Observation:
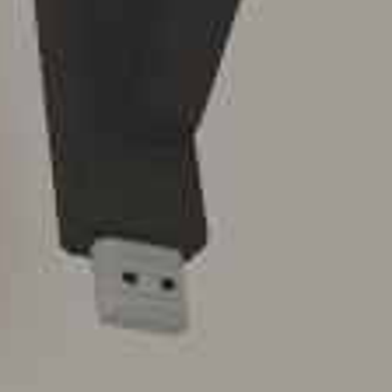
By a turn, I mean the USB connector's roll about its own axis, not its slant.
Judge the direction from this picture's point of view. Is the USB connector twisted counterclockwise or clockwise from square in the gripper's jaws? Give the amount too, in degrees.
16.6° clockwise

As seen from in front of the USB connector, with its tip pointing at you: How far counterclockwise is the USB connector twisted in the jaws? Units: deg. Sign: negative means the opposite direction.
-16.6
